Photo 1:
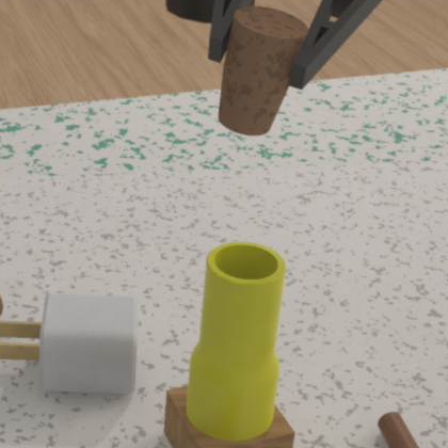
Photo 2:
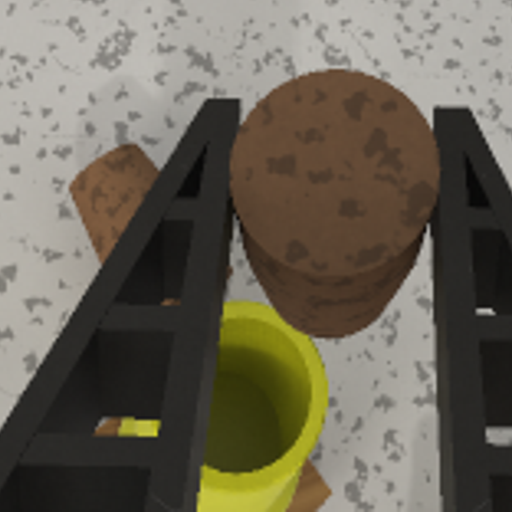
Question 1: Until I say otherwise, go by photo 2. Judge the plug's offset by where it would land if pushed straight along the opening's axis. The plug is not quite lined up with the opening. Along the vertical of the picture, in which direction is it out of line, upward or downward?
Upward
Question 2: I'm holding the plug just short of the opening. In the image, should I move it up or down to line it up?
down
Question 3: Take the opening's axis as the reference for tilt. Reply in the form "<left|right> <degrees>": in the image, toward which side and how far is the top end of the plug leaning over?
left 9
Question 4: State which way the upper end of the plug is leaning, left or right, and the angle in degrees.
Left, 9 degrees
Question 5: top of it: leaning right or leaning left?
left
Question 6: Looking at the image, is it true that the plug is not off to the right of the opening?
No
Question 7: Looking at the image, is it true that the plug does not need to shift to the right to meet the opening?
Yes
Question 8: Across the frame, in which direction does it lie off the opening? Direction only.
right
